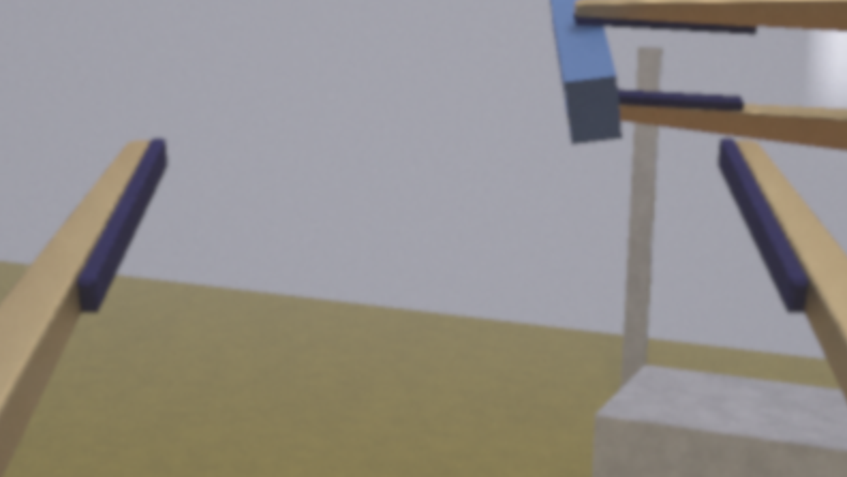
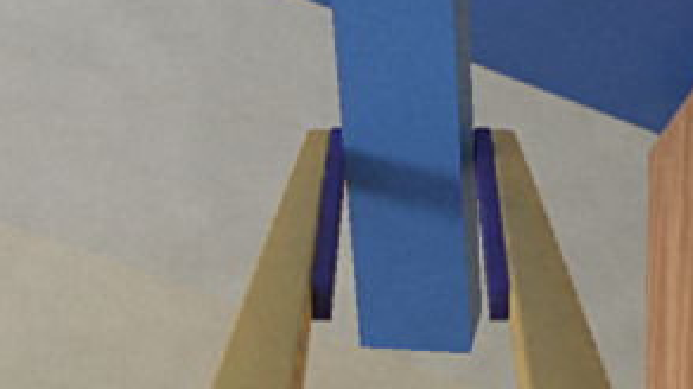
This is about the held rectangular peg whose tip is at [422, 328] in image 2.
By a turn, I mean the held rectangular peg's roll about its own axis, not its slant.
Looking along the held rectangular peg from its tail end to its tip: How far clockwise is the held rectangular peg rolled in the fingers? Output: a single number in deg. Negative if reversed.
11
